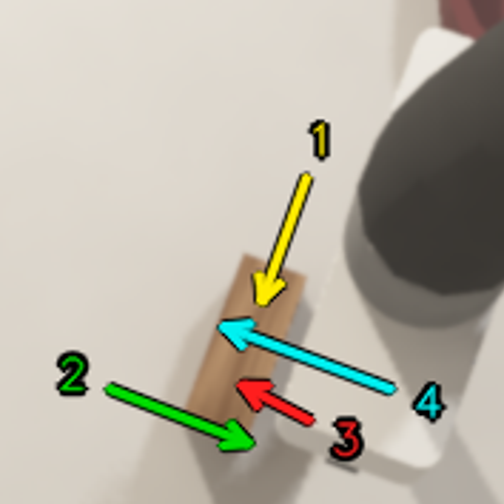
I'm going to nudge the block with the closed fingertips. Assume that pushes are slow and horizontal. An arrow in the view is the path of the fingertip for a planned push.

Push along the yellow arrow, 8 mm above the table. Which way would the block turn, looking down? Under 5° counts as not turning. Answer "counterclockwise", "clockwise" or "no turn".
no turn
